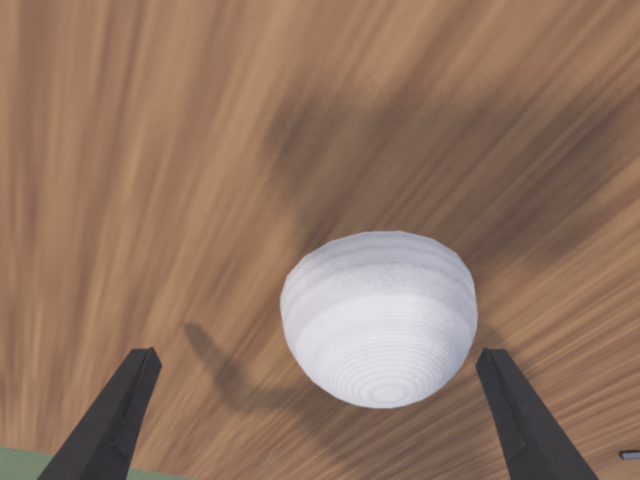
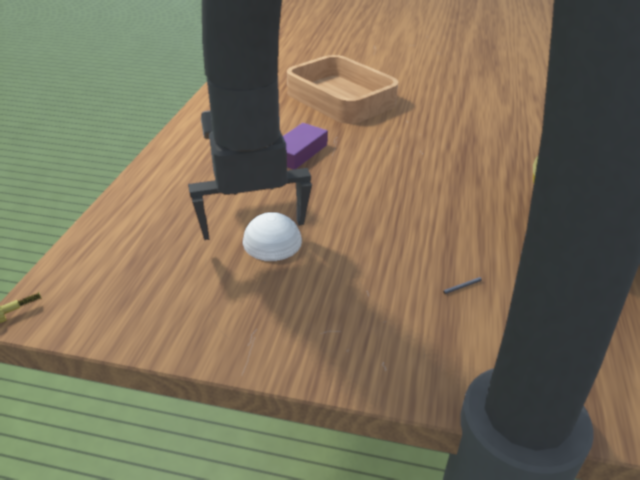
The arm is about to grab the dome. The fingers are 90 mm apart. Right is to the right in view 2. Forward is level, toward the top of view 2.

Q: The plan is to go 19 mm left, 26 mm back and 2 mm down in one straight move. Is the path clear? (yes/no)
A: no
